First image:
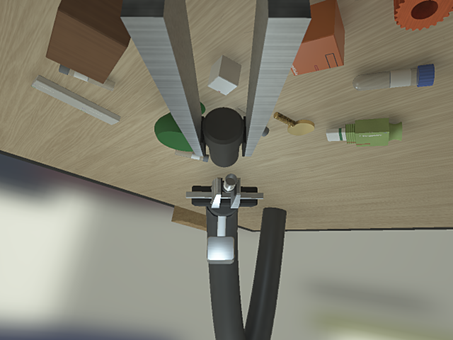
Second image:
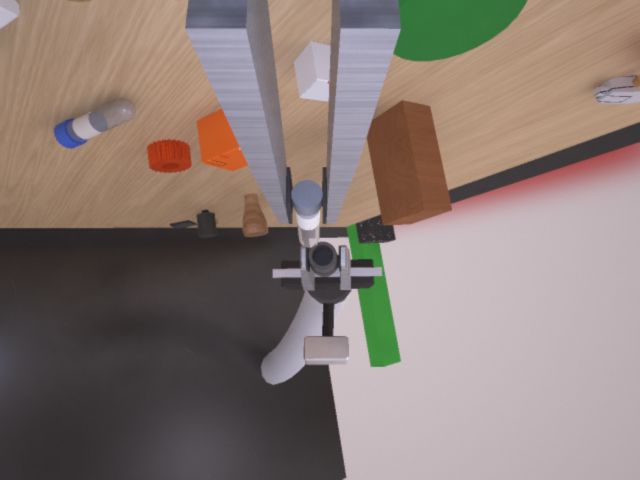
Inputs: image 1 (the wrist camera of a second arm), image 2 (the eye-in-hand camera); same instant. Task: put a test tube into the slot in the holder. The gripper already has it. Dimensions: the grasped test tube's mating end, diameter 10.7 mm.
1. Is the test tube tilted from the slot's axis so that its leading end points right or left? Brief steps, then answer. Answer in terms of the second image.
Leading end at x=309, y=238
50 mm back along its center line: x=307, y=199
If it were straight, that would be at x=301, y=218
The difference has a component of 5.5 px right
At about 2.39 px/mm, that's 5.5 / 2.39 = 2.3 mm
Its rear end leans asin(2.3 / 50) = 3° that way, so its leading end points left
Final answer: left
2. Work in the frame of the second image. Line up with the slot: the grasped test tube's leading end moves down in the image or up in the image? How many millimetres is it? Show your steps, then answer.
Leading end at x=309, y=238, slot at x=322, y=255
Gap along the axis ≈ 61.2 mm
Pushed straight in, it lands at x=315, y=253
Its miss has a component of 1.4 px up in the image
Scale that way ≈ 1.48 px/mm
Offset = 1.4 / 1.48 = 0.9 mm
Final answer: 0.9 mm down
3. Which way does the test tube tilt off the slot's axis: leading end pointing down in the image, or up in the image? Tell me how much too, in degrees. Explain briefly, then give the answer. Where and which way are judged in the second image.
Leading end at x=309, y=238
50 mm back along its center line: x=307, y=199
If it were straight, that would be at x=301, y=218
The difference has a component of 19.3 px up in the image
At about 2.33 px/mm, that's 19.3 / 2.33 = 8.3 mm
Its rear end leans asin(8.3 / 50) = 10° that way, so its leading end points down in the image
Final answer: 10 deg down
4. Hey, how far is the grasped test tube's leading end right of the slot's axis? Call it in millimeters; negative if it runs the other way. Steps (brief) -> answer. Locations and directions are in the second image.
Leading end at x=309, y=238, slot at x=322, y=255
Gap along the axis ≈ 61.2 mm
Pushed straight in, it lands at x=315, y=253
Its miss has a component of 7.5 px left
Scale that way ≈ 1.49 px/mm
Offset = 7.5 / 1.49 = 5.0 mm
Final answer: -5.0
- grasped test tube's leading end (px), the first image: x=231, y=179
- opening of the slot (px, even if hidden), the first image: x=224, y=153
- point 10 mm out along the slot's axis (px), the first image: x=224, y=159
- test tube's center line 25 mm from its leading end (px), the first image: x=229, y=183
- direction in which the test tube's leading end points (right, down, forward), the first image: [0.05, -0.16, -0.99]
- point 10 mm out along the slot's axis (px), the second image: x=322, y=253
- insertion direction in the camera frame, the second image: [0.03, 0.17, 0.99]
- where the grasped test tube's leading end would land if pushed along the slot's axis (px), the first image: x=232, y=152
